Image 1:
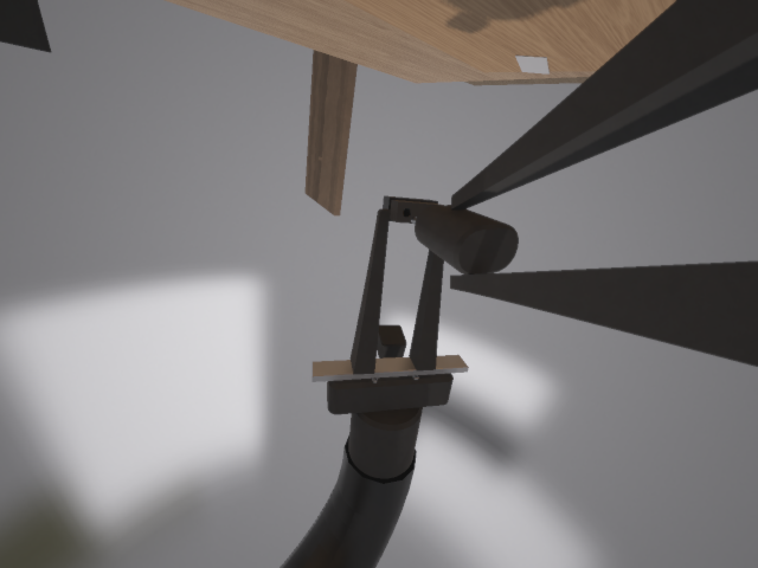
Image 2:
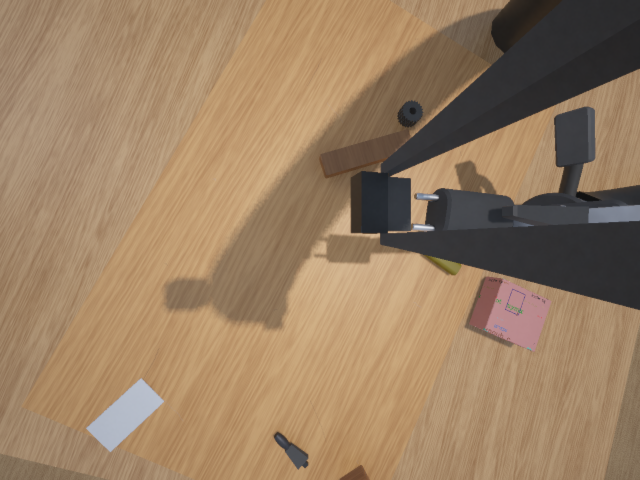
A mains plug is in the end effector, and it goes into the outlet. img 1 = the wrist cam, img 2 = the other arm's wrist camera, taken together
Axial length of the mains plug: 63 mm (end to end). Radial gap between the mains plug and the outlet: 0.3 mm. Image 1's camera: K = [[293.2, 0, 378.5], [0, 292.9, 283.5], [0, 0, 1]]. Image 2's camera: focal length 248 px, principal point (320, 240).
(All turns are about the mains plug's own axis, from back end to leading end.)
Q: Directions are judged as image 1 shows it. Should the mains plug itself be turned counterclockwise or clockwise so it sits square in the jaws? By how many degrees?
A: 8° clockwise

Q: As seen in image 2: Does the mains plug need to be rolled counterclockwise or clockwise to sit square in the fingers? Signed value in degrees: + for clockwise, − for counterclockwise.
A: -8

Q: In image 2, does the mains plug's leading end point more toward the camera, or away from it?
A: Toward
